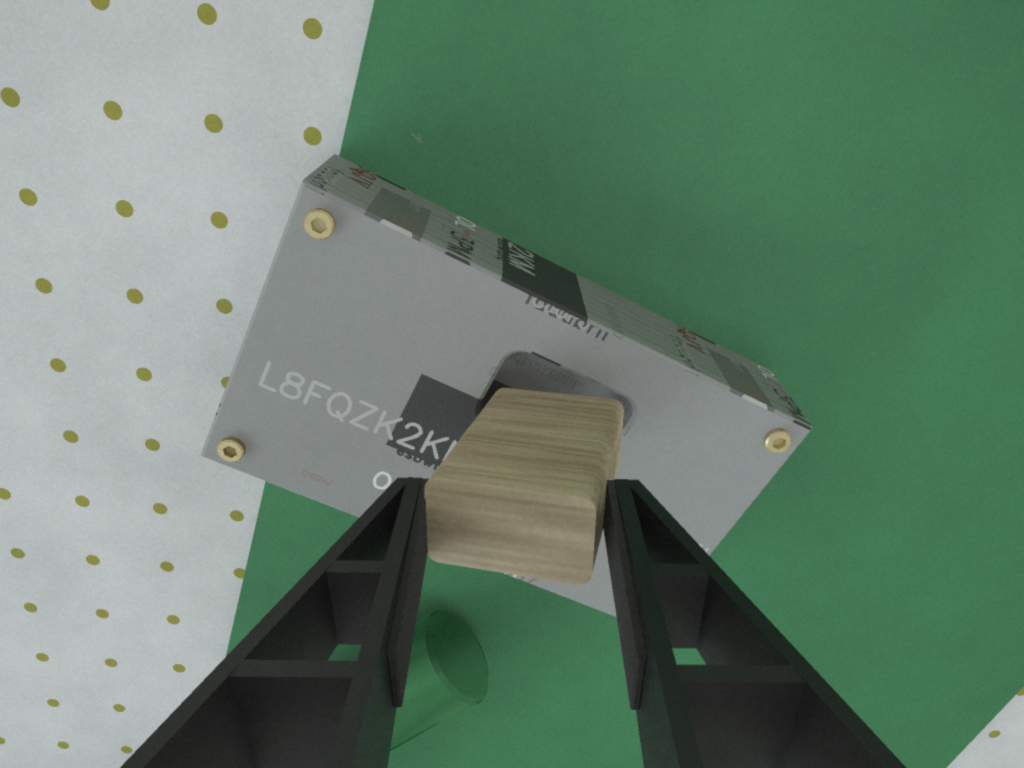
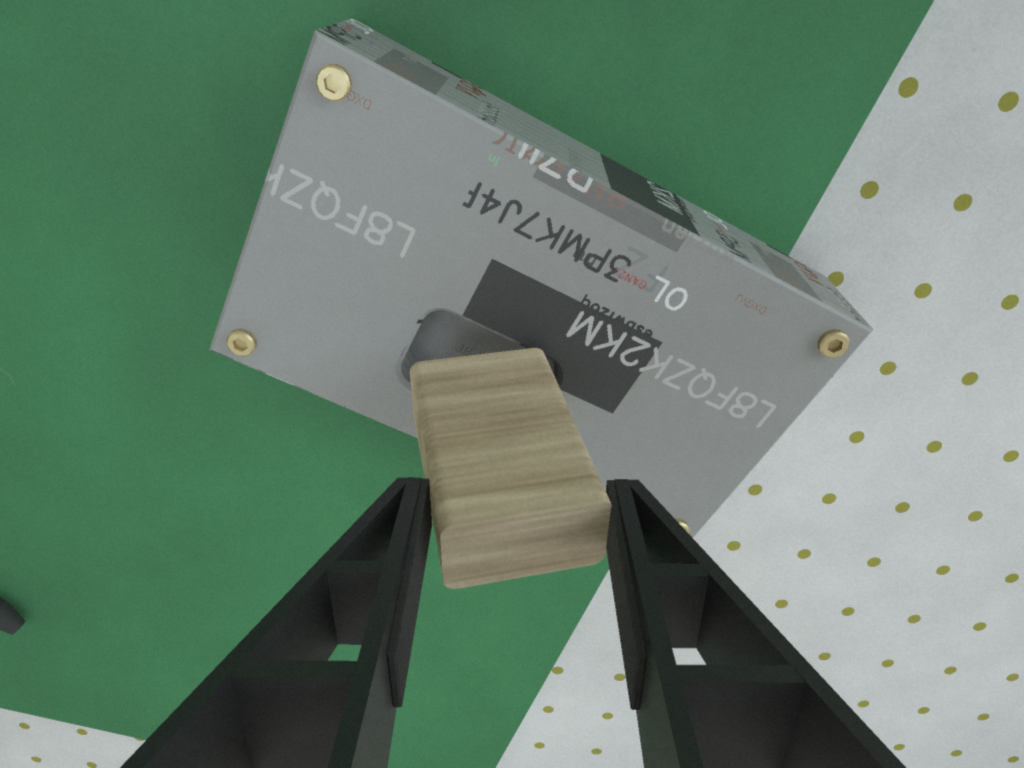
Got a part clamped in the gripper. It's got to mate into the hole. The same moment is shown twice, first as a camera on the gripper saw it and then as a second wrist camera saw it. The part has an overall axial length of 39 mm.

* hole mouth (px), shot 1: (556, 412)
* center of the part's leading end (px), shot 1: (556, 427)
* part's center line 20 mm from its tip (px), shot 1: (535, 472)
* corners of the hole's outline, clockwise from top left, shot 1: (512, 346), (641, 405), (596, 472), (472, 419)
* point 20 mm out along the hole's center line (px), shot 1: (563, 467)
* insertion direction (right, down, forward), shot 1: [-0.01, -0.46, 0.89]
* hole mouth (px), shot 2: (479, 373)
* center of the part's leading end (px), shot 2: (478, 385)
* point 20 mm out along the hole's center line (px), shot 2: (471, 431)
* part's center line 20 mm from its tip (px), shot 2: (500, 456)
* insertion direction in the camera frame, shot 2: [0.03, -0.51, 0.86]
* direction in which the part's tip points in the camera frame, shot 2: [-0.22, -0.60, 0.77]
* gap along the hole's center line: 5.3 mm
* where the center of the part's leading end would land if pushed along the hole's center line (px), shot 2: (480, 371)
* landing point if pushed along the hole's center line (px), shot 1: (555, 414)

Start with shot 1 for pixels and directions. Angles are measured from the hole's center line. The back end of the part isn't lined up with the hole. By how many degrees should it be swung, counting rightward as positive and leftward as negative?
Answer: +13°

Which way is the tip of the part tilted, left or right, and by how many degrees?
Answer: Right, 13 degrees

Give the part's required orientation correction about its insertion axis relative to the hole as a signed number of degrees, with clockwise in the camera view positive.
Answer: 27°

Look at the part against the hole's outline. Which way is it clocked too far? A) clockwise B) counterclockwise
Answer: B

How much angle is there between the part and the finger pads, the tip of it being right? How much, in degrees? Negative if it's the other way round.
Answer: 13

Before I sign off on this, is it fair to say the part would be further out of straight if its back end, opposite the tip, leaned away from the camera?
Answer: No

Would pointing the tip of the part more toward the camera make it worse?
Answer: No

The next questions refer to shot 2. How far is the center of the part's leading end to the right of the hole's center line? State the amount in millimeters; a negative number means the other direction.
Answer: 0.2
